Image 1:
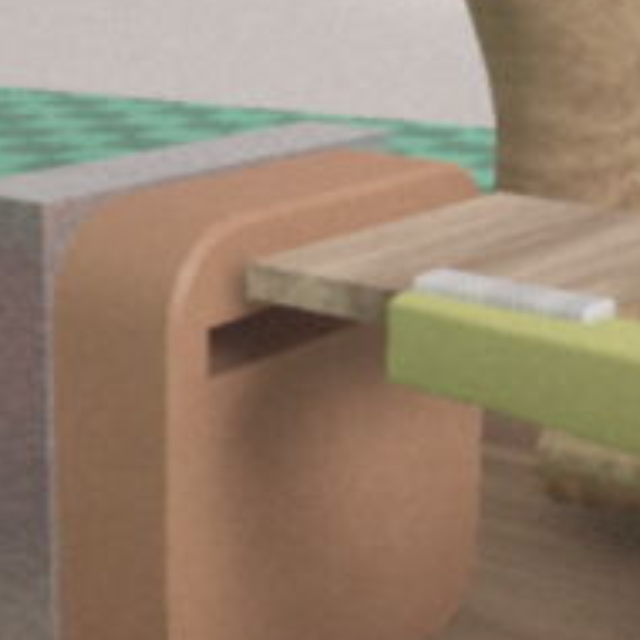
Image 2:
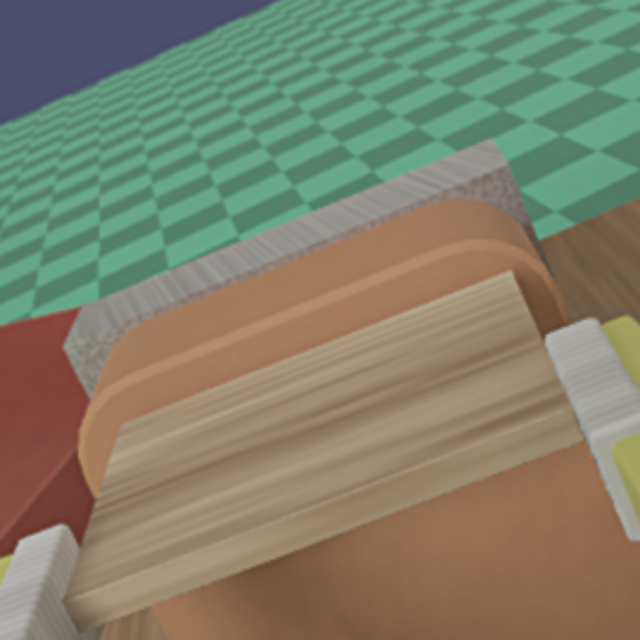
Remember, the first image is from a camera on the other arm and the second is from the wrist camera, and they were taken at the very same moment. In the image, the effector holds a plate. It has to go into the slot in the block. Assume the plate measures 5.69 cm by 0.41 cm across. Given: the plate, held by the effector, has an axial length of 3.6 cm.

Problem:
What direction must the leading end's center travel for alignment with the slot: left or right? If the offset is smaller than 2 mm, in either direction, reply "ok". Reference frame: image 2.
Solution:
ok
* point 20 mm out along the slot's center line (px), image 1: (484, 328)
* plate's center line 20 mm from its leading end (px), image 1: (519, 262)
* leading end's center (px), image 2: (319, 360)
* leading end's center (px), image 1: (385, 239)
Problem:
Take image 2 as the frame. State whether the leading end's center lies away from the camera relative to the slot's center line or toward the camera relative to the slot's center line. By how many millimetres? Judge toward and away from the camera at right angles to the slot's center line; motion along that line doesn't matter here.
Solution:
9.0 mm toward
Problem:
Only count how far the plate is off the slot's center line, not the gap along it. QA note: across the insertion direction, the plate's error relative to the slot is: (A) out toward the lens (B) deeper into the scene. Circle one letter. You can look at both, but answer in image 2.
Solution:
A
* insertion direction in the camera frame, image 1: [-0.84, -0.14, 0.53]
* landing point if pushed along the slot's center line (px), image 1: (364, 235)
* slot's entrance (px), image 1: (351, 303)
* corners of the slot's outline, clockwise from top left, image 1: (207, 327), (468, 241), (466, 283), (207, 379)
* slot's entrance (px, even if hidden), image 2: (325, 409)
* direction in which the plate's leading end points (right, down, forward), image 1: [-0.83, -0.14, 0.54]
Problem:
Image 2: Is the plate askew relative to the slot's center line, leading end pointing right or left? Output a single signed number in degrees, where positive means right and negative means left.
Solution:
1.1
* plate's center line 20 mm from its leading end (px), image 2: (320, 439)
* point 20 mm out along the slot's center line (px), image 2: (329, 490)
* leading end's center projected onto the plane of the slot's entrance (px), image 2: (319, 349)
